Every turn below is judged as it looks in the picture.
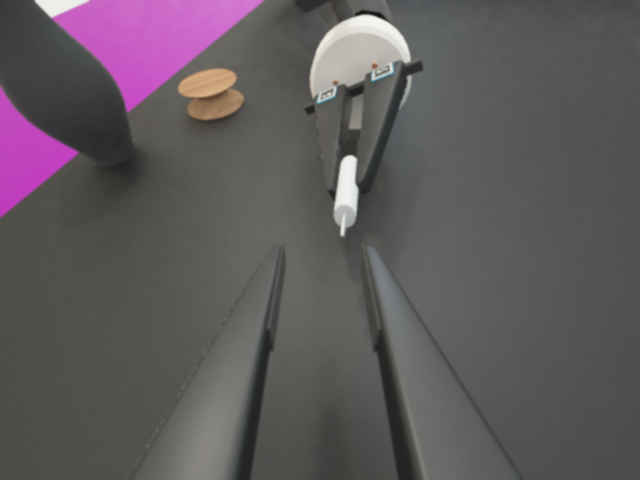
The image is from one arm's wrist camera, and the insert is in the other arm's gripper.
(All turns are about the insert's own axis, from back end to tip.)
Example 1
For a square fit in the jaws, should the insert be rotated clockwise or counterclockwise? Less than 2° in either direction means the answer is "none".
Counterclockwise
